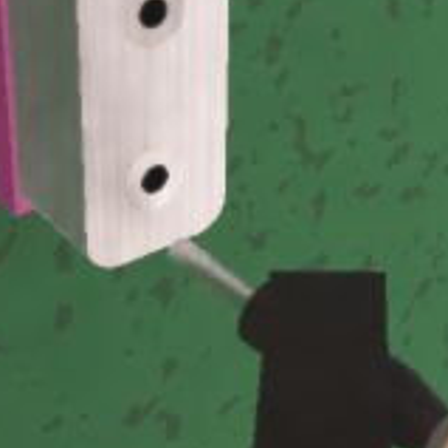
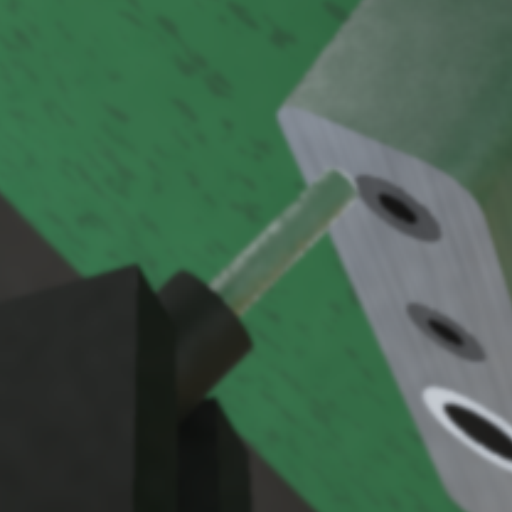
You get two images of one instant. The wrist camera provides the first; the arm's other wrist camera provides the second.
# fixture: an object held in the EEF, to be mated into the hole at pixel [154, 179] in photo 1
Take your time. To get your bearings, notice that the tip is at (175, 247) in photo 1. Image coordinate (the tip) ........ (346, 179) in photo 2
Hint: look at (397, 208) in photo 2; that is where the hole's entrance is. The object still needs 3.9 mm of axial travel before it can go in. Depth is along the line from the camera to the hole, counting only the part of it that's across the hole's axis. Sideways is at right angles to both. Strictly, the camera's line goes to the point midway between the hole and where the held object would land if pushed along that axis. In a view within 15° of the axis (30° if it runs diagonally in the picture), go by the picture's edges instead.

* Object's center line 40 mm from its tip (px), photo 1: (388, 399)
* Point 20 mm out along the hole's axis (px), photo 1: (238, 241)
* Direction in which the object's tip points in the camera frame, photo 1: [-0.76, -0.37, 0.54]
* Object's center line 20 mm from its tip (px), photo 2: (199, 325)
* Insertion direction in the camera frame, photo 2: [0.60, -0.70, 0.39]
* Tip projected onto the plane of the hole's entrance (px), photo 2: (368, 148)
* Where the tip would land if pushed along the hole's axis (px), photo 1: (160, 235)

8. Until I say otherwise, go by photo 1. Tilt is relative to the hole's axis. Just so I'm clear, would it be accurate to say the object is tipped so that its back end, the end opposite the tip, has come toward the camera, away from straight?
No

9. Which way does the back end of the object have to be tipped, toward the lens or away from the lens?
Toward the lens

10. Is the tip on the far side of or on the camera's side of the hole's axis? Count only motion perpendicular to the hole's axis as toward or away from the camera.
Far side
